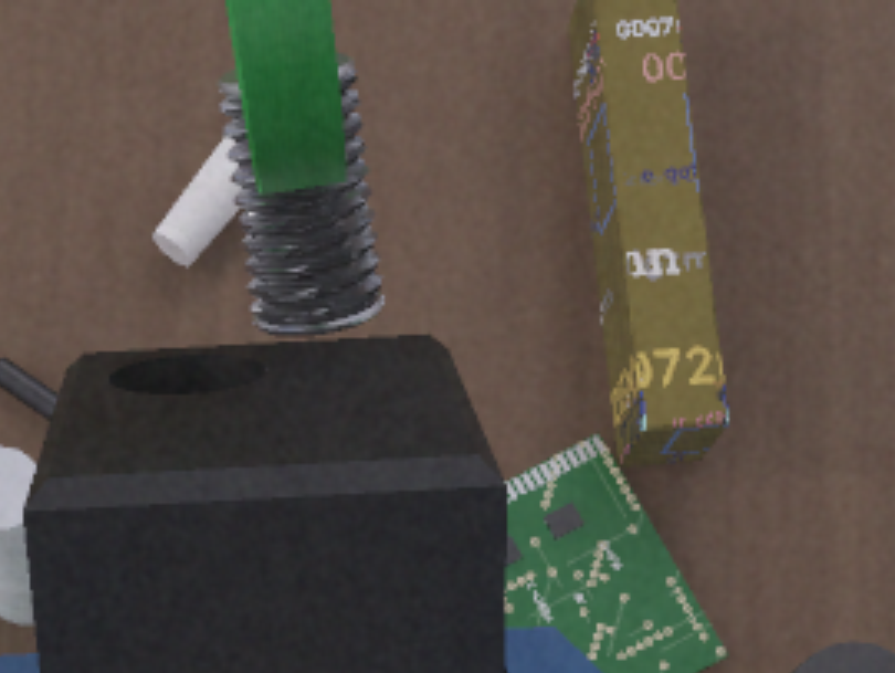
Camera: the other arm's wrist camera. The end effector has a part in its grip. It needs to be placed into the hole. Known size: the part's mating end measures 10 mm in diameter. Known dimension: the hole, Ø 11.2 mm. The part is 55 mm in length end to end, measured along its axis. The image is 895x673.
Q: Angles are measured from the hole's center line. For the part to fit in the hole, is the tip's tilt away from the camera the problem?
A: Yes
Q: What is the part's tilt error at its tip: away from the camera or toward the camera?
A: The tip is off by 4° away from the camera.
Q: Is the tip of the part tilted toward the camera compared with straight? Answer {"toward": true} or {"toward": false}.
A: {"toward": false}
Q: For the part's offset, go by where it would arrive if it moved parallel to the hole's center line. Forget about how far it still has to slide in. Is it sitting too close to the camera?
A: No
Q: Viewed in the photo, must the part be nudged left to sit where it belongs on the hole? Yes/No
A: Yes
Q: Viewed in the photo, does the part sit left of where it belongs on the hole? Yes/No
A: No
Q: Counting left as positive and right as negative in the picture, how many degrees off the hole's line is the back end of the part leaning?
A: 6°
